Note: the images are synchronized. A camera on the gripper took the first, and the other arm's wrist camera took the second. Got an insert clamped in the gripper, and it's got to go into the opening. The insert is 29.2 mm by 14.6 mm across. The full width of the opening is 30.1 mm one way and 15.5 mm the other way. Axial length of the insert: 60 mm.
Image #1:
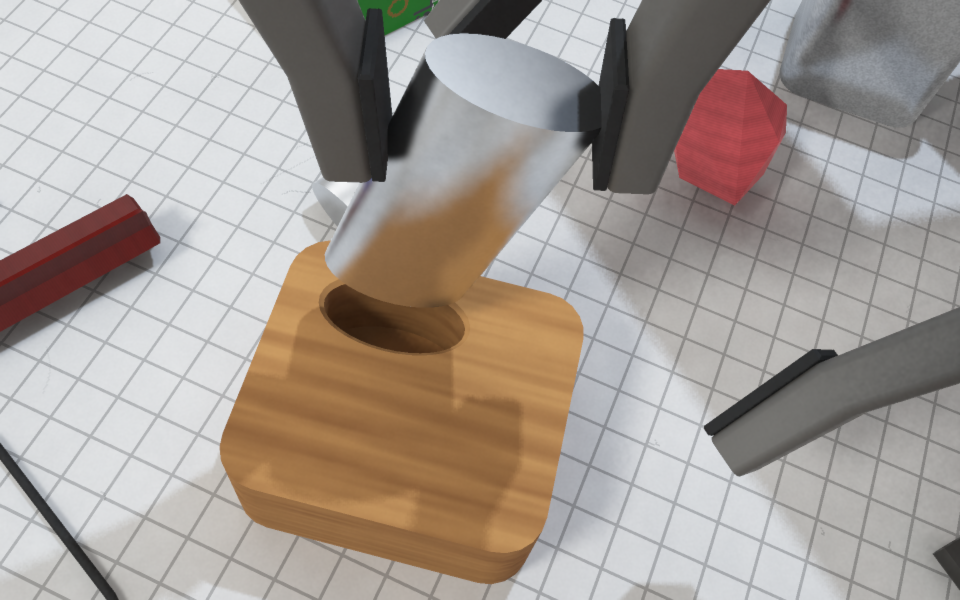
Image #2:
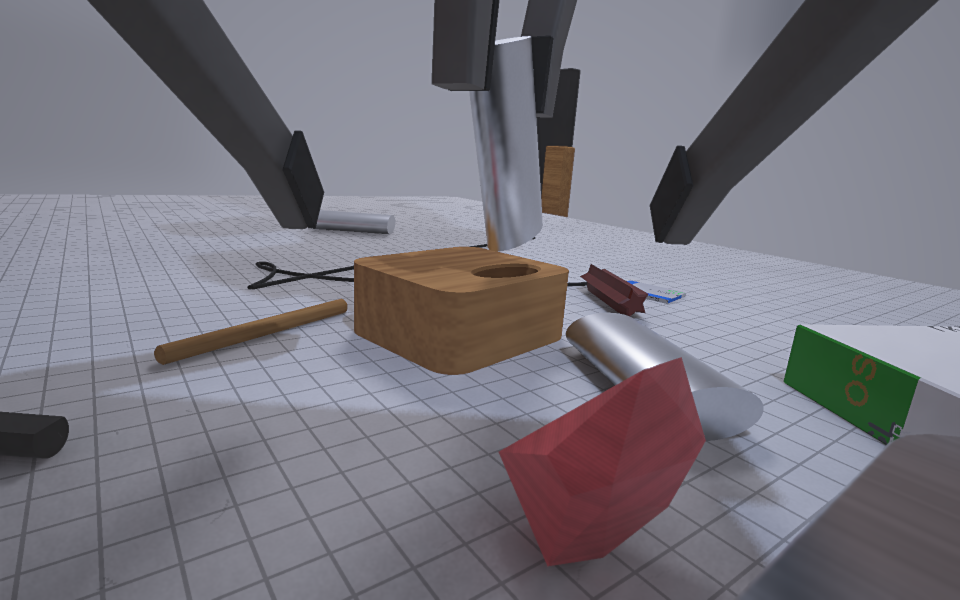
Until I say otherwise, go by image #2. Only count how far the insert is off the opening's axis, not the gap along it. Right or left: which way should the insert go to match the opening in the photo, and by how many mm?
Left, 2.1 mm
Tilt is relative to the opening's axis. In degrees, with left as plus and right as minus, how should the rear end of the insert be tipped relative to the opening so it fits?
-9°
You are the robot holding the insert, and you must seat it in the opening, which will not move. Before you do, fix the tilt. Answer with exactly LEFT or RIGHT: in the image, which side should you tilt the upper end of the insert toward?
RIGHT
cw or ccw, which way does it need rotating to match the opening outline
cw
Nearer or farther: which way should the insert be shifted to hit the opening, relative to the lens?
Farther
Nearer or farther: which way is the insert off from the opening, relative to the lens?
Nearer
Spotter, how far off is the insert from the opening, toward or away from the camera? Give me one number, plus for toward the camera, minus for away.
+1.5 mm
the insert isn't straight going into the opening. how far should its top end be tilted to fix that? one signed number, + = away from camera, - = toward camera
+14°
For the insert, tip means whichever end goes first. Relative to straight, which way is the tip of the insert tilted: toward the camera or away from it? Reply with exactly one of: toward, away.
away
